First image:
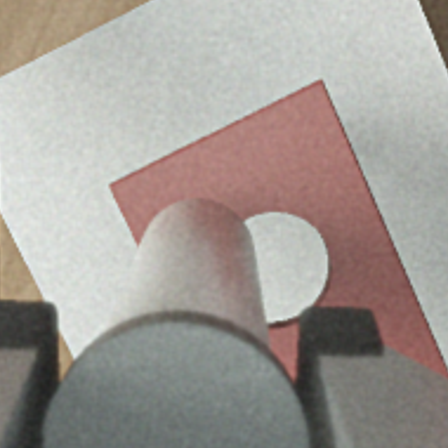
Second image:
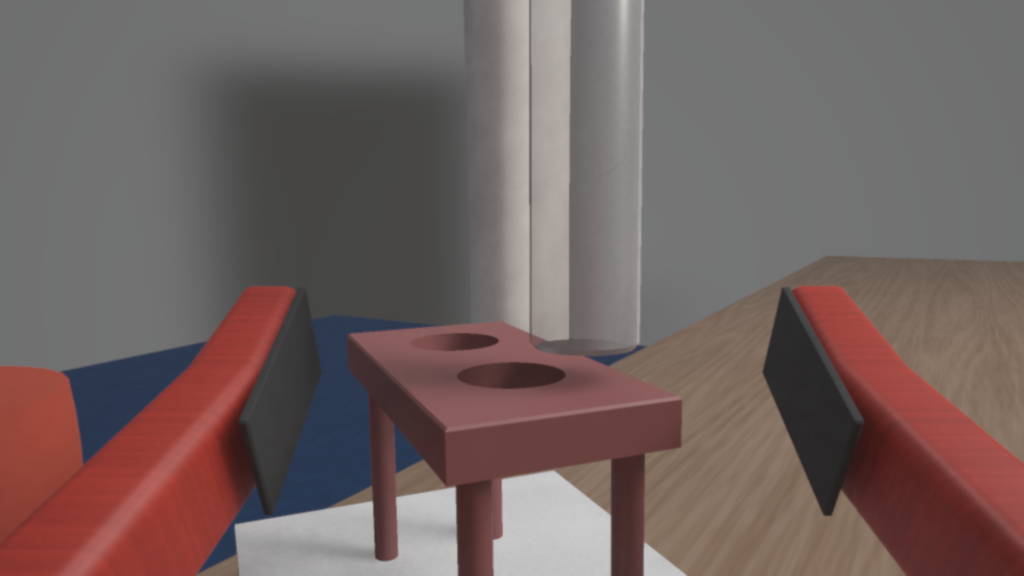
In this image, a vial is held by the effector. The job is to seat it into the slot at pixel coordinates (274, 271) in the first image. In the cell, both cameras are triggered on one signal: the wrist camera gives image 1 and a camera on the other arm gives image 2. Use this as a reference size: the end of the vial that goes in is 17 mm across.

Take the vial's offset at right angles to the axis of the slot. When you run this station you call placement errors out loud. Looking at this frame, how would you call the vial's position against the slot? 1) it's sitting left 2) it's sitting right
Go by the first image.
1
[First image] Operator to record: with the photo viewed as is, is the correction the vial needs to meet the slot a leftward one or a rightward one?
Rightward
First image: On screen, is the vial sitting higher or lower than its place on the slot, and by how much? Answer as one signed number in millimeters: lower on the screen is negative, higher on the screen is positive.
+2.8 mm
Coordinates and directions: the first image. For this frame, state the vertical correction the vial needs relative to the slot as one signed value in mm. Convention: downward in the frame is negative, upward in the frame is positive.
-2.8 mm
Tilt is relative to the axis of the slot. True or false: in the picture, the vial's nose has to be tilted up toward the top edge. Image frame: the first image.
False
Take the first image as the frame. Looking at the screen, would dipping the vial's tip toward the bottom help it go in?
Yes
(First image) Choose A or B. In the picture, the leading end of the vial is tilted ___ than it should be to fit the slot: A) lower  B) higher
B
